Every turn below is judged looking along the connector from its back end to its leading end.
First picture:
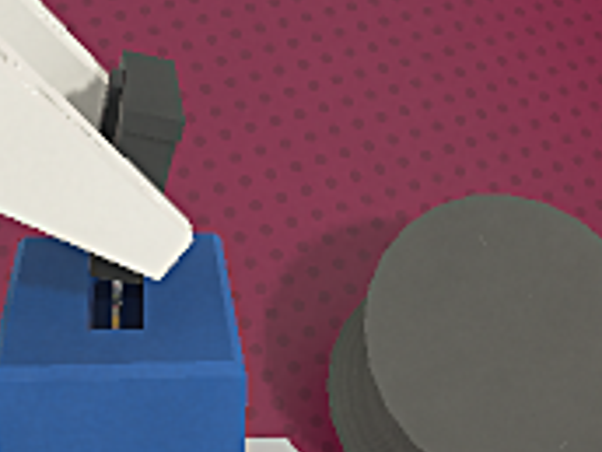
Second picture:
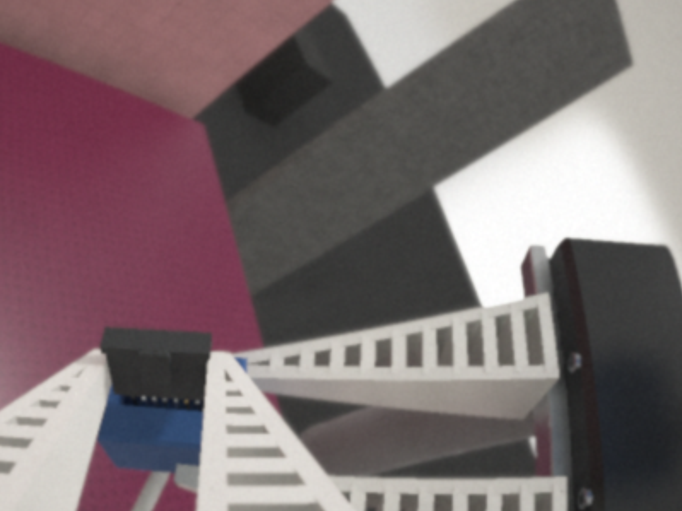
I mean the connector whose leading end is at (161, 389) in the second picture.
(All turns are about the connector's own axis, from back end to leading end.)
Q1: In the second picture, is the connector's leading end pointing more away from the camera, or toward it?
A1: away

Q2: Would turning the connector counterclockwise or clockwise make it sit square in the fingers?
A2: counterclockwise

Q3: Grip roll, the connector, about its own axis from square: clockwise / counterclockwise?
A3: clockwise
